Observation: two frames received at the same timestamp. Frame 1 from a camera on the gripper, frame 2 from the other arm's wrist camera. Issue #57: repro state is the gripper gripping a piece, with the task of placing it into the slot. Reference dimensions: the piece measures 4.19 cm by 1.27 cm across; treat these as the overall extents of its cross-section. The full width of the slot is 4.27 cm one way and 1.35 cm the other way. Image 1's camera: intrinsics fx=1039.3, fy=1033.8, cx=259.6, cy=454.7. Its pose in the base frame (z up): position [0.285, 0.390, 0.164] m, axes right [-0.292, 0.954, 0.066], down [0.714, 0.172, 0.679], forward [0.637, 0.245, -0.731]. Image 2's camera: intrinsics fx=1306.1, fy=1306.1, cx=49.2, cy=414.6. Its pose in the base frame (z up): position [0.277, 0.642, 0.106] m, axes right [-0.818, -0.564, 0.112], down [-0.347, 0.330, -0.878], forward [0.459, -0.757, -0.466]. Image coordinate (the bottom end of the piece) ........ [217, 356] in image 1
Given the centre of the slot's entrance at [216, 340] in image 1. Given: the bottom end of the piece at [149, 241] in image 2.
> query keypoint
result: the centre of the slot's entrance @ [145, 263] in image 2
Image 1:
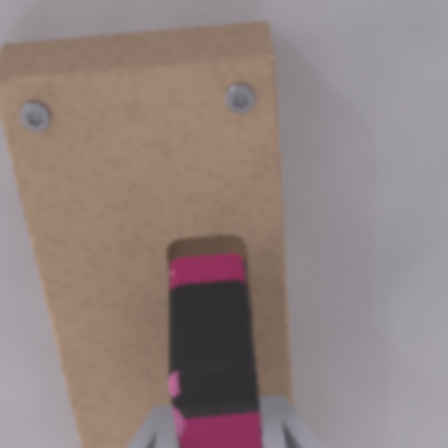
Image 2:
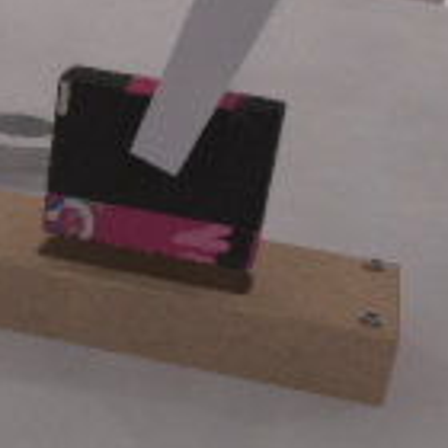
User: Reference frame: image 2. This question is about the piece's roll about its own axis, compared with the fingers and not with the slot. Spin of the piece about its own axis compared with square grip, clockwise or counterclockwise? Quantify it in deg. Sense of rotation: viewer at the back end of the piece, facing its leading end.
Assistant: 0 degrees
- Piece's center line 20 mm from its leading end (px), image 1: [221, 431]
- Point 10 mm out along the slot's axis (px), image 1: [218, 375]
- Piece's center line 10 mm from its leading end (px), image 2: [157, 192]
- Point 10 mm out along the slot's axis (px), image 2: [153, 215]
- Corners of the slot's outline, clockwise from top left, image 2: [50, 233], [256, 272], [248, 296], [33, 254]
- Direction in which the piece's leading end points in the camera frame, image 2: [-0.11, 0.88, 0.47]
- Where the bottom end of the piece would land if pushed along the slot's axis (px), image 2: [145, 263]
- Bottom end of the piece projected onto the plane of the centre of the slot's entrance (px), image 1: [216, 340]
